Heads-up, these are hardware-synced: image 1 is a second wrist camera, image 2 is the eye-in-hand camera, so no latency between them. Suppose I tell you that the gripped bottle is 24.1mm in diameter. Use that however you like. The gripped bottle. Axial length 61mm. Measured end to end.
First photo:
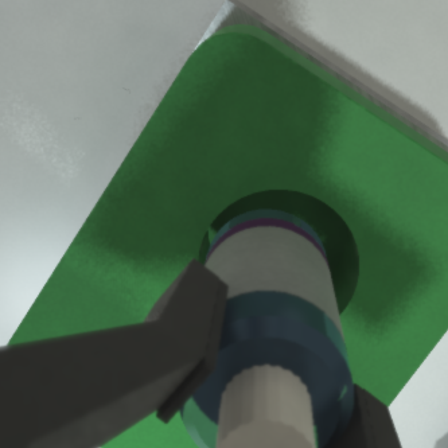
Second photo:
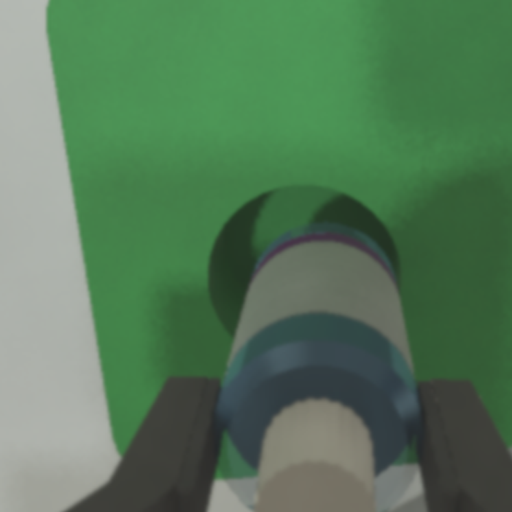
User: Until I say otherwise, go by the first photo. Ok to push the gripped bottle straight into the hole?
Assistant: Yes. It's lined up and straight, so slide it straight in.

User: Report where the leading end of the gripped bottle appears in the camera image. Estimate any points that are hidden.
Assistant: (266, 263)

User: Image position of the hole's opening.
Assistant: (278, 267)

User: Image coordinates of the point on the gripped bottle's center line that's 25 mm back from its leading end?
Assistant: (266, 321)

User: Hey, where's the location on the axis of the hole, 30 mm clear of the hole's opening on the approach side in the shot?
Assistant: (279, 337)

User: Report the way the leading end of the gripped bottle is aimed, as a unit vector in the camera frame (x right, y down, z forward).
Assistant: [-0.01, -0.21, 0.98]

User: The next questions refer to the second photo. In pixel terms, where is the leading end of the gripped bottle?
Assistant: (323, 288)

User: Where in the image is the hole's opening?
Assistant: (304, 278)

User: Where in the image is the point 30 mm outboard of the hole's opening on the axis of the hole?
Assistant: (298, 355)

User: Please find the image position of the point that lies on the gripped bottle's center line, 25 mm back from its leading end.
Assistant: (321, 353)

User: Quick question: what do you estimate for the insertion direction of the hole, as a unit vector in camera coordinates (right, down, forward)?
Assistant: [0.01, -0.20, 0.98]

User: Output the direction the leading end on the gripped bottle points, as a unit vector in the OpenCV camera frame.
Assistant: [0.02, -0.20, 0.98]

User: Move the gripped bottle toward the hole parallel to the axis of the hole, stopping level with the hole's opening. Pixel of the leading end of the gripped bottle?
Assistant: (324, 280)

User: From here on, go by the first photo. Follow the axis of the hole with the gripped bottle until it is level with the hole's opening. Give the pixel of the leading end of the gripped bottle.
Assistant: (266, 256)
